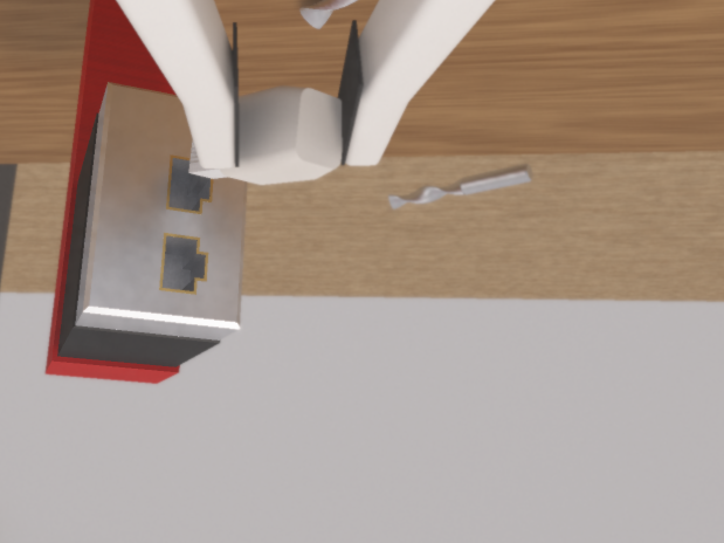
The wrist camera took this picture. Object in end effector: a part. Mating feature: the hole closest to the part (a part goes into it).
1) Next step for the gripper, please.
Tilt the part's back end 22 degrees left and 12 degrees up in the image, pivoting on its leading end. Twist it 3 degrees clockwise, as seen from its back end. Shift the part 1 mm left and 3 mm down in the image. Then slide it straight in.

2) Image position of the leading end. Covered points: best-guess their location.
(203, 150)

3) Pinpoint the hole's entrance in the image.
(186, 184)

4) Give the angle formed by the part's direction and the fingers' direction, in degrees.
45

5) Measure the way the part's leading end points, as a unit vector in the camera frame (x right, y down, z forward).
[-0.62, -0.02, 0.78]

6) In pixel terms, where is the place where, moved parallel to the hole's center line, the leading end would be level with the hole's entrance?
(189, 171)

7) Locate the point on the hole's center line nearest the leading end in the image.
(199, 164)
